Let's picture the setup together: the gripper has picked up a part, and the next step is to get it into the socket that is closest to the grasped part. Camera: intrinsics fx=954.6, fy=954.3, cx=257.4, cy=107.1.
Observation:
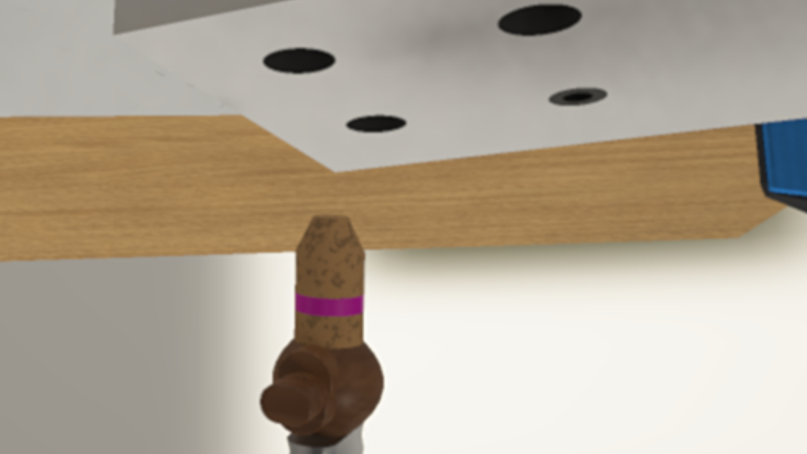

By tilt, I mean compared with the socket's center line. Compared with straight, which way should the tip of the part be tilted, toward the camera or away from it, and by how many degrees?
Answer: Away from the camera, 18.2°

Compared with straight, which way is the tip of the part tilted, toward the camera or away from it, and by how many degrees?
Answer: Toward the camera, 18.2°

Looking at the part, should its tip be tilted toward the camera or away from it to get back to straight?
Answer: away

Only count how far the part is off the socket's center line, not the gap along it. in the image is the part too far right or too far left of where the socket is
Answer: too far right

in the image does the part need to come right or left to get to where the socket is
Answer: left

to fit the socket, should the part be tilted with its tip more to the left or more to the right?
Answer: left
